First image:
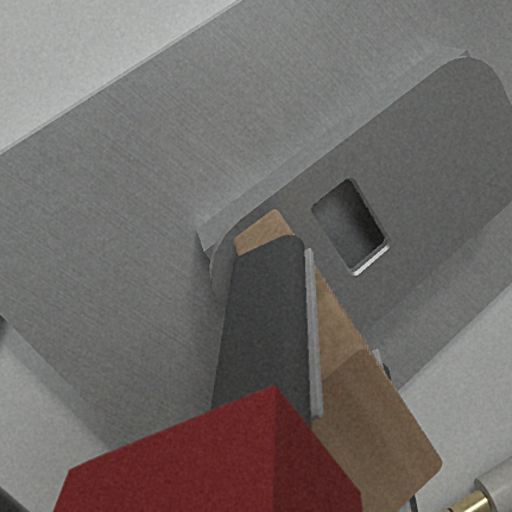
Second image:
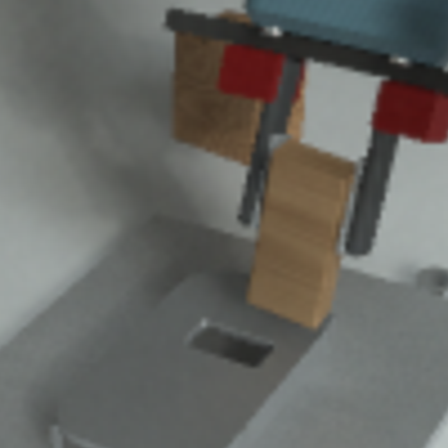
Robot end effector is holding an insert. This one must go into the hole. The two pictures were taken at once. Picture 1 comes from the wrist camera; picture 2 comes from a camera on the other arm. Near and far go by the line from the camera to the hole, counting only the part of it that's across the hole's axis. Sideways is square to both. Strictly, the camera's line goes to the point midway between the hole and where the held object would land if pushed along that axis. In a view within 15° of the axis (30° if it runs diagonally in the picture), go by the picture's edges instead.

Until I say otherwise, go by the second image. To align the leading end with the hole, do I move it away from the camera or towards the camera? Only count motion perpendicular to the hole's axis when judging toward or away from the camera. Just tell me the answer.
towards
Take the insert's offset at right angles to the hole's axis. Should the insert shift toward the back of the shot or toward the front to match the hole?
Toward the front
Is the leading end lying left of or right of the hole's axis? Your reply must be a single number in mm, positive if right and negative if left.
15.0
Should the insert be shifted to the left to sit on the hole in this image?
Yes
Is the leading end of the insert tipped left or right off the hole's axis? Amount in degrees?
left, 6 degrees
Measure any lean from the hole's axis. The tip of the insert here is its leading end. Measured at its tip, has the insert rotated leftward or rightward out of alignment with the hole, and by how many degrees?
Leftward, 6°
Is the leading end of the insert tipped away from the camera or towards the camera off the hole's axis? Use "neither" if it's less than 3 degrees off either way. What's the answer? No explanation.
neither
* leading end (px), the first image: x=280, y=261
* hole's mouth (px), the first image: x=352, y=227
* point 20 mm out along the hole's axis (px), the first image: x=400, y=274
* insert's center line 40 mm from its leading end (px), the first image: x=354, y=407
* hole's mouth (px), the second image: x=229, y=343
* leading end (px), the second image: x=288, y=305
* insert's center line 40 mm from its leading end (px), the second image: x=313, y=176
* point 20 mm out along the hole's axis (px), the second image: x=231, y=279
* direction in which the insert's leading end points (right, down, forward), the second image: [-0.15, 0.73, 0.67]
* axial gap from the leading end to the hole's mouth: 4.6 mm
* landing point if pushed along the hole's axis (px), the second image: x=287, y=320
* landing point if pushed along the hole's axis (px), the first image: x=273, y=250
